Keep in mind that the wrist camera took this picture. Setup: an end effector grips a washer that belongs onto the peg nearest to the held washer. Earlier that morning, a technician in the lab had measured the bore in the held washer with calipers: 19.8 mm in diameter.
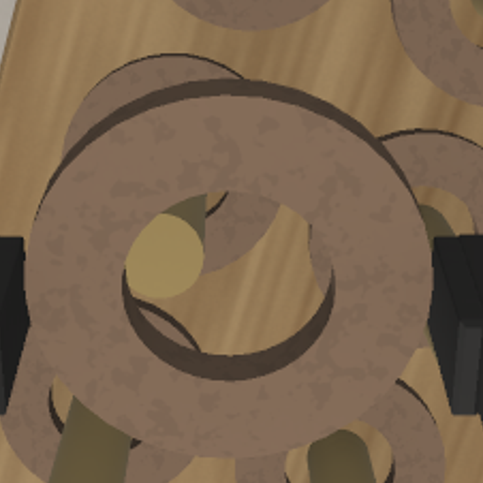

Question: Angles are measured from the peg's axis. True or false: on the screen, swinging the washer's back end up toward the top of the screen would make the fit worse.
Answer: False
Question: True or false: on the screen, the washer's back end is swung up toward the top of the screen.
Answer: False
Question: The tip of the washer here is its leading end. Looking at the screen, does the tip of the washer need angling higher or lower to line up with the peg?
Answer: Lower
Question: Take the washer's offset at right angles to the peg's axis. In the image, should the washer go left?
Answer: Yes
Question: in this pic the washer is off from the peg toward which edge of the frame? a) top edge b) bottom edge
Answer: a
